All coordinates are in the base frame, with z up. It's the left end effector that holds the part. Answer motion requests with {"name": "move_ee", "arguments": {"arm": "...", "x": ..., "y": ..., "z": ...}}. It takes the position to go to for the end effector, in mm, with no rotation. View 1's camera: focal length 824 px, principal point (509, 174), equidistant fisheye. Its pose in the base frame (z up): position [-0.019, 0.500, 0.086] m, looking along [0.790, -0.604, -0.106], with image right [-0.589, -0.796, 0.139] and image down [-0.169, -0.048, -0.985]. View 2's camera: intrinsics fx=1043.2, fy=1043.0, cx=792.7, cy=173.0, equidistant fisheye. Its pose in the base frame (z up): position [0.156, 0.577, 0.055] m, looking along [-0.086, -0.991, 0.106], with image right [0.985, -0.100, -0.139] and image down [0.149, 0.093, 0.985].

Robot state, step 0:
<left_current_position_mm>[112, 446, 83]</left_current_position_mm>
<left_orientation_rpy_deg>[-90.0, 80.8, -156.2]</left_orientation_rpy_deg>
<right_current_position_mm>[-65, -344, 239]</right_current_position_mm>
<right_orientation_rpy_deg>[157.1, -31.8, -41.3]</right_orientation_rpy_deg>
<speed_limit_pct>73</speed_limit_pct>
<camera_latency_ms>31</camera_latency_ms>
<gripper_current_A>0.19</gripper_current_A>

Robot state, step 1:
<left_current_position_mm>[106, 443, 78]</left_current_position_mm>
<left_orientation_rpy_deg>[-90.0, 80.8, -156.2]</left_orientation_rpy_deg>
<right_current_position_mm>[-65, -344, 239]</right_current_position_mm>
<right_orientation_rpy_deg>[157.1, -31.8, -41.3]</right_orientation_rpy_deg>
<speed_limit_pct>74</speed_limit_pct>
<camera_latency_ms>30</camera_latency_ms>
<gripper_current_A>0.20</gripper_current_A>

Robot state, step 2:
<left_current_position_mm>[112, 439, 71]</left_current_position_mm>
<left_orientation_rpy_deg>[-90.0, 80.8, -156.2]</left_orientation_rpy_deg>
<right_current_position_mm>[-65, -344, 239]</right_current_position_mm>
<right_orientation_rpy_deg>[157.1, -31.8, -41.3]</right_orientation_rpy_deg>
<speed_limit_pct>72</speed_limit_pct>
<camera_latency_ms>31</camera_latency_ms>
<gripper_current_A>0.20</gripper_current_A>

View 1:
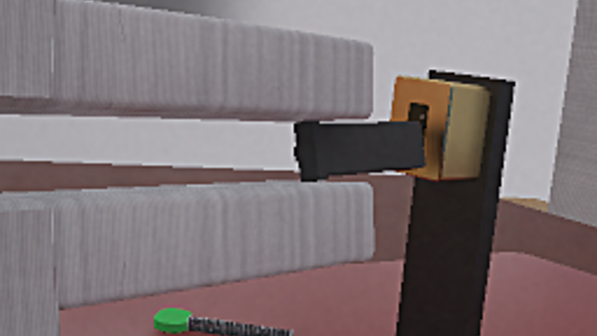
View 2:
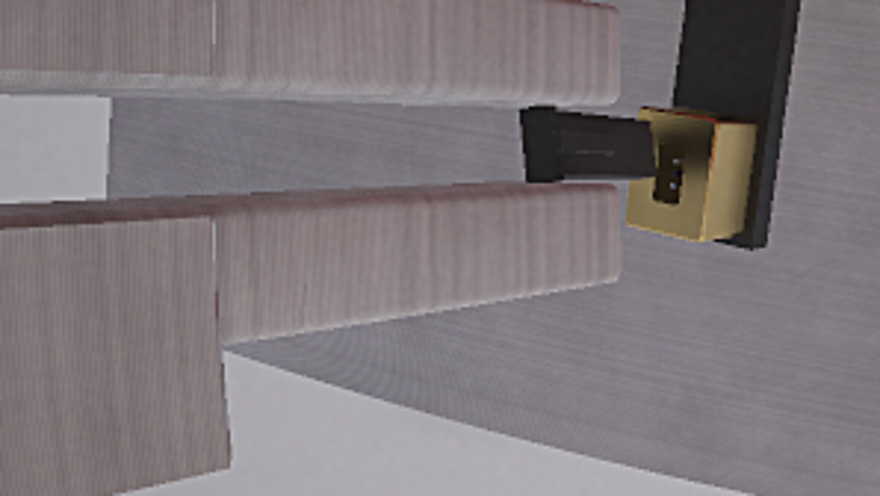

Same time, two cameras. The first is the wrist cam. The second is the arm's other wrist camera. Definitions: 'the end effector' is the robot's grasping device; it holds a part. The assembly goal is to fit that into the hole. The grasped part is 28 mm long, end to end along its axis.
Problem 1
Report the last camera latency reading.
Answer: 31 ms

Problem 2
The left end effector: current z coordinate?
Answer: 71

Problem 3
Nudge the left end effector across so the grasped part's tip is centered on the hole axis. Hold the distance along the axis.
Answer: {"name": "move_ee", "arguments": {"arm": "left", "x": 115, "y": 440, "z": 74}}

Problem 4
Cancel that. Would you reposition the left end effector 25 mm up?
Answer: {"name": "move_ee", "arguments": {"arm": "left", "x": 112, "y": 439, "z": 96}}
